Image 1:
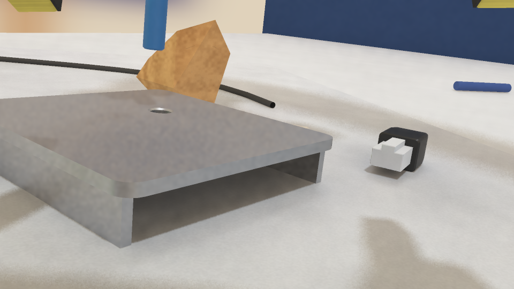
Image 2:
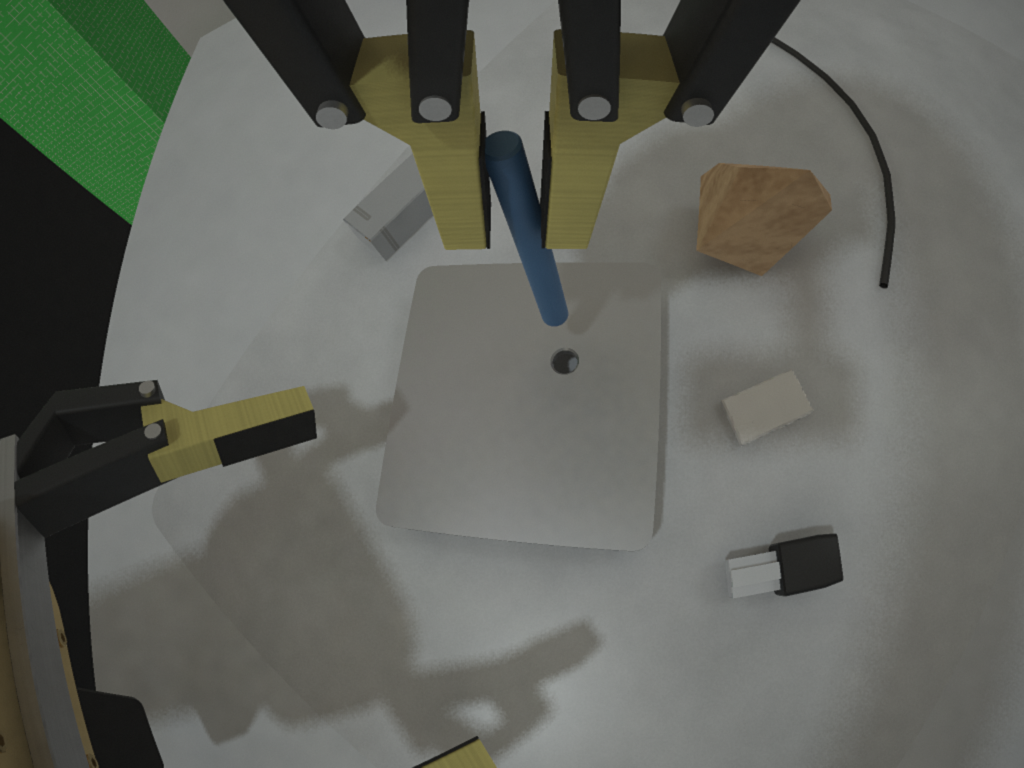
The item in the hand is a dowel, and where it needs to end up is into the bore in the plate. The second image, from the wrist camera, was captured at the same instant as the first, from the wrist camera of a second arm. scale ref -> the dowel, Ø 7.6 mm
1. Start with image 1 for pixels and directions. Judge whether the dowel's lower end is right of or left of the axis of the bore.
left

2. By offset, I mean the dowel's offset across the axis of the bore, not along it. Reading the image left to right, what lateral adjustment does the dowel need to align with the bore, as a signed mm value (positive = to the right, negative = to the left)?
+3.7 mm

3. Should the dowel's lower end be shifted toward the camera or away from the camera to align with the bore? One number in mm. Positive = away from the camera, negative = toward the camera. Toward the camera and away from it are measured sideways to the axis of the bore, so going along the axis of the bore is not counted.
-4.1

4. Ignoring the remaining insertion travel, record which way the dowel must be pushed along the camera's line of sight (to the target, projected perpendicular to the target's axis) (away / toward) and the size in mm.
Toward, 4.1 mm
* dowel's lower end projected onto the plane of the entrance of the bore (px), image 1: (150, 107)
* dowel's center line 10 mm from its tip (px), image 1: (155, 20)
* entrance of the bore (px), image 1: (160, 110)
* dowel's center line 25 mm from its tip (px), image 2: (541, 269)
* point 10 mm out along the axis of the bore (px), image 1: (162, 82)
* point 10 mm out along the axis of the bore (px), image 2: (560, 348)
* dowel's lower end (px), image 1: (153, 49)
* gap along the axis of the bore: 21.0 mm
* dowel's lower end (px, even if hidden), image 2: (555, 315)
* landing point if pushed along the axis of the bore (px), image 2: (565, 344)
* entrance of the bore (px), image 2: (564, 361)

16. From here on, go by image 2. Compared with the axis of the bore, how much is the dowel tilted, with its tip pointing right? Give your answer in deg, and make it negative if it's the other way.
-1
